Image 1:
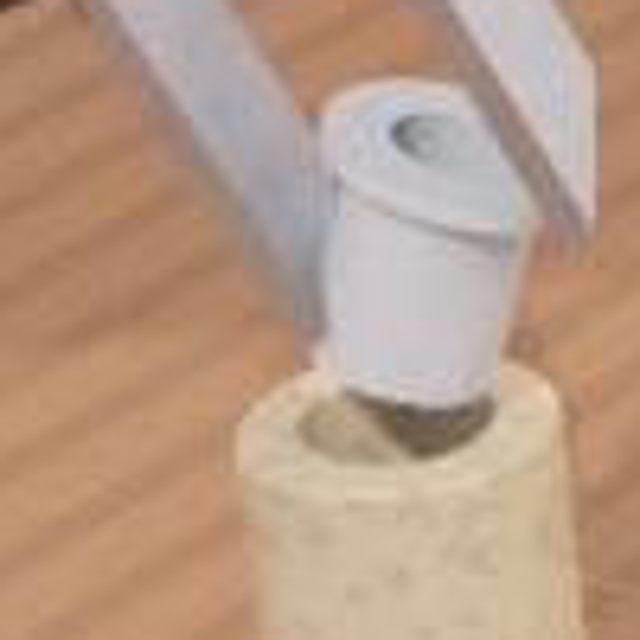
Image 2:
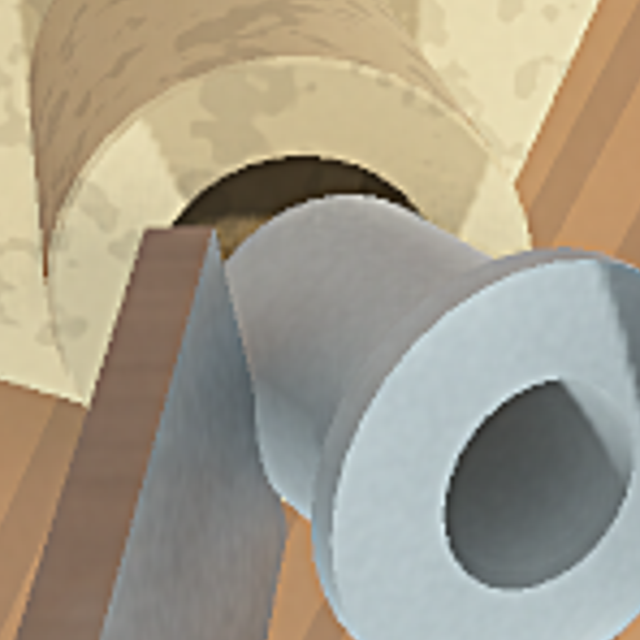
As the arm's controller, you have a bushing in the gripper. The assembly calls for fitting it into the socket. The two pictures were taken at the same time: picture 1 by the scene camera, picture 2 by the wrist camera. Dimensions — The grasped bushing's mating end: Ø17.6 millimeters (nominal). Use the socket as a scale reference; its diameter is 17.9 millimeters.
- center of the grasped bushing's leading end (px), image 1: (398, 354)
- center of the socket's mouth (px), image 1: (396, 420)
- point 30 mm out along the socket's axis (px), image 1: (361, 115)
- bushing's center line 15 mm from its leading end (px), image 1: (437, 209)
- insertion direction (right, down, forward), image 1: [0.12, 0.91, 0.39]
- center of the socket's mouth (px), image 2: (301, 296)
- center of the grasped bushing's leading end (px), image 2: (333, 341)
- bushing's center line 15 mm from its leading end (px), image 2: (472, 438)
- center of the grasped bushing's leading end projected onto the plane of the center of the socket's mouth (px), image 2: (315, 296)
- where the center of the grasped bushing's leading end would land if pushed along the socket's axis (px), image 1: (405, 421)
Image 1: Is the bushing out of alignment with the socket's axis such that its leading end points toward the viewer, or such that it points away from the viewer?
away
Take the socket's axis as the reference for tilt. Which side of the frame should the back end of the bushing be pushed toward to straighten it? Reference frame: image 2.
Left
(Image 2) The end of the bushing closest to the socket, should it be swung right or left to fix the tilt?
It should be swung right.
